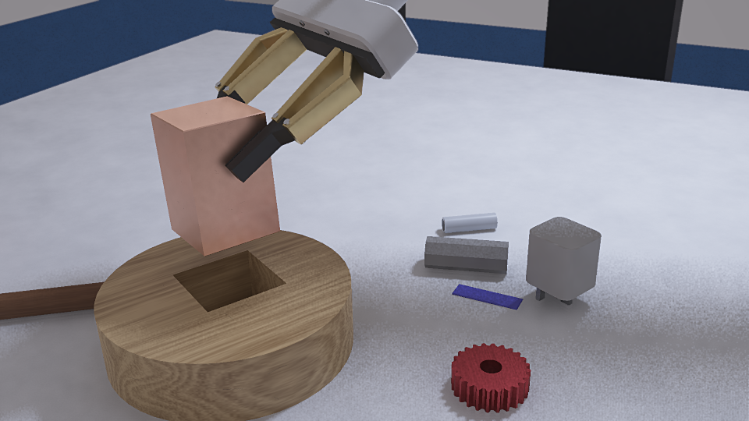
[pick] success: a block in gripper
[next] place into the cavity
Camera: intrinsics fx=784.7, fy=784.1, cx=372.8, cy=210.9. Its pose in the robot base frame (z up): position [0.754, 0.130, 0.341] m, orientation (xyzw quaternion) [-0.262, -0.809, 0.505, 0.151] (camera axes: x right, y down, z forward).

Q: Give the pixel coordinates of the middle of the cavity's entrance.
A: [228, 279]

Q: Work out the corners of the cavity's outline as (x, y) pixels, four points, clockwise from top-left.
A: [172, 274], [247, 250], [286, 283], [207, 312]

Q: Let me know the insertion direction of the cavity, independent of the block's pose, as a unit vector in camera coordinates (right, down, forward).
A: [0.02, 0.90, 0.45]

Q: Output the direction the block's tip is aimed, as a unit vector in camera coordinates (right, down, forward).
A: [0.07, 0.91, 0.40]

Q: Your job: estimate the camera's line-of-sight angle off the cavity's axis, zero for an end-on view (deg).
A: 59

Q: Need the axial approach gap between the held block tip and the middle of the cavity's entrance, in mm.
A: 28

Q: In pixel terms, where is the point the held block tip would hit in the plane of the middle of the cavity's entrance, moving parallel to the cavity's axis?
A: [229, 263]

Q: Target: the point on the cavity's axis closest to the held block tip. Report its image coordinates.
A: [224, 245]

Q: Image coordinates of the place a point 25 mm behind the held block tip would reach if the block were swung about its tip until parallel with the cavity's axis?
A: [221, 200]

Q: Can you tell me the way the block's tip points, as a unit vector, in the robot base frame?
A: [-0.01, 0.07, -1.00]

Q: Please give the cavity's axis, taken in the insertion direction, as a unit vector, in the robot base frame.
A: [0.00, 0.00, -1.00]

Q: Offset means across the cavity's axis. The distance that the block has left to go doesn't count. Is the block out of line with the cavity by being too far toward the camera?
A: No

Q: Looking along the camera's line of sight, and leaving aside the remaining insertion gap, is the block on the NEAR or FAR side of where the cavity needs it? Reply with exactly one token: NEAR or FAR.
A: FAR

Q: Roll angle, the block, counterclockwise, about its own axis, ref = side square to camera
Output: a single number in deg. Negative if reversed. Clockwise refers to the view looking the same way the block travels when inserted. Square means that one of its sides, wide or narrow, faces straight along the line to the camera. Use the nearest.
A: 22

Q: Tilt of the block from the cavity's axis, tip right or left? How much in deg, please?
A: 2° right

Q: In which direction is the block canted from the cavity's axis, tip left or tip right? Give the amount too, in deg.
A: 2° right

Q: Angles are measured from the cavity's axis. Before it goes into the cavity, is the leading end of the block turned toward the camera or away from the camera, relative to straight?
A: toward

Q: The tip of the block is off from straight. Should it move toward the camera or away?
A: away

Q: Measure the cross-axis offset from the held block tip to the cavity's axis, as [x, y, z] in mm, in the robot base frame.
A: [10.0, 20.3, 0.0]

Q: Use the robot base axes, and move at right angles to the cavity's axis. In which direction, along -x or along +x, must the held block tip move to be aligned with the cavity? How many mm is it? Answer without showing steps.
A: 10 mm +x
